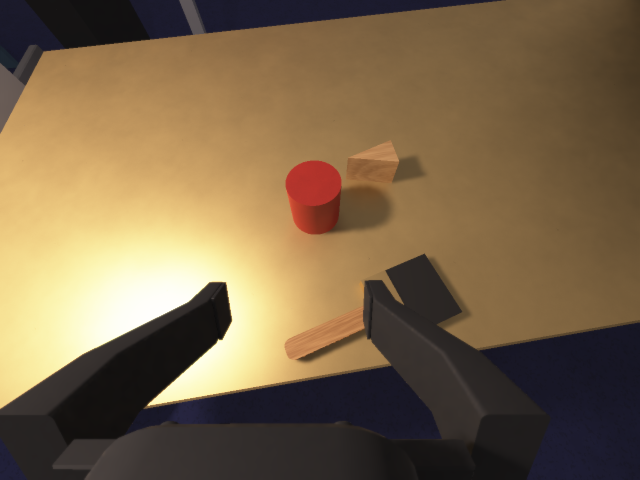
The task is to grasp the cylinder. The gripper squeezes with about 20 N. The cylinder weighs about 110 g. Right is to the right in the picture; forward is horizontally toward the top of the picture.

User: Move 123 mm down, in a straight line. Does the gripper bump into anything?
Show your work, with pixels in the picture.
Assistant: Path of the gripper's tip: (296, 301) to (310, 329)
Height above the table: 128 mm to 4 mm
After 110 mm, a finger hits the paintbrush at (347, 335).
Answer: Yes

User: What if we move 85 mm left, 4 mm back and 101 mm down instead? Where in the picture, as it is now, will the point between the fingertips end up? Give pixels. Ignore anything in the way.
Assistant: (207, 332)

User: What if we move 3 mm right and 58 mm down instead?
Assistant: (309, 319)

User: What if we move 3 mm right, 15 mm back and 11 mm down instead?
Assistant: (304, 337)

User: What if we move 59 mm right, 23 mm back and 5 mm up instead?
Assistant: (434, 352)

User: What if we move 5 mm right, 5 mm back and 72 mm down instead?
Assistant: (313, 329)

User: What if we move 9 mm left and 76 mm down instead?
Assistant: (294, 322)

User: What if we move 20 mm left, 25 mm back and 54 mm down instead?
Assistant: (271, 360)

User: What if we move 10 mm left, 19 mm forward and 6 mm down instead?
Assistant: (279, 268)
